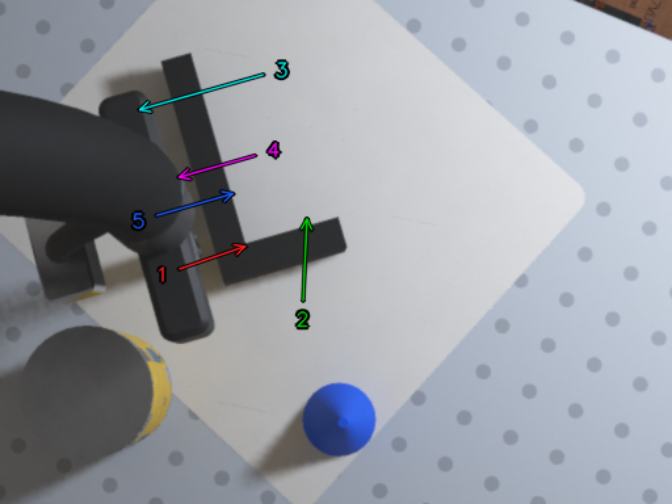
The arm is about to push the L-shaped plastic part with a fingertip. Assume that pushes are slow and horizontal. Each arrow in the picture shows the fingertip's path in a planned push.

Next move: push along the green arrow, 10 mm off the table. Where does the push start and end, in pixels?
From (303, 300) to (306, 218)

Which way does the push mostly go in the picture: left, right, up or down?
up

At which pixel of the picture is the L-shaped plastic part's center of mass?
(234, 193)

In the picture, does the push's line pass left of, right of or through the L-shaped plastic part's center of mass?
Right of it

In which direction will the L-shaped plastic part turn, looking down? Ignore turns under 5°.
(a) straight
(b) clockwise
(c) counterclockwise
c
